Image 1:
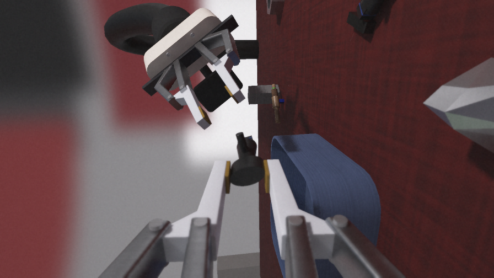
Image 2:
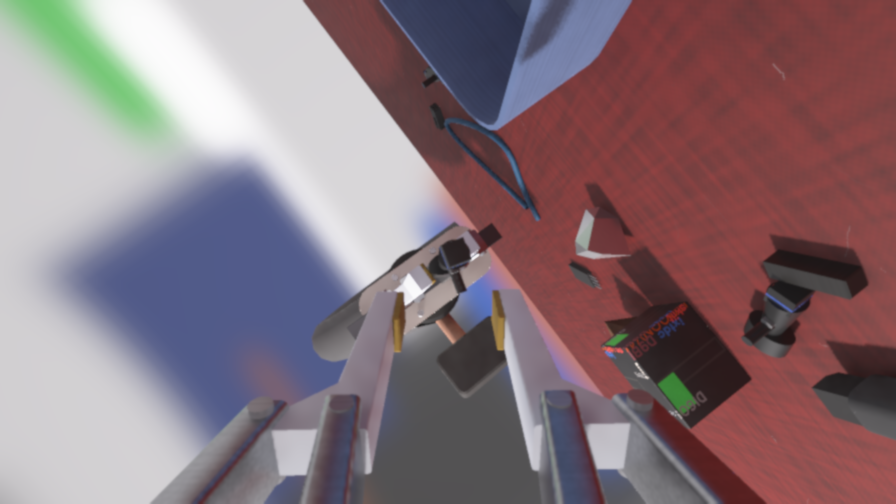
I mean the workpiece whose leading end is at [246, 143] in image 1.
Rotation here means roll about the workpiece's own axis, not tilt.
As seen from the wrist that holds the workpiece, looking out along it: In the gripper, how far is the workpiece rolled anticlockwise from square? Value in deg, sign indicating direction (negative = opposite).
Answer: 15

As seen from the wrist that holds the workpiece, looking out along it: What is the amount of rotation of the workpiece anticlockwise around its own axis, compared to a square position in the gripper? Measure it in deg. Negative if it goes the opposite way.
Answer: 15

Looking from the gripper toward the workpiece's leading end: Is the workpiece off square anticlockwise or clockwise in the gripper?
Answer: Anticlockwise
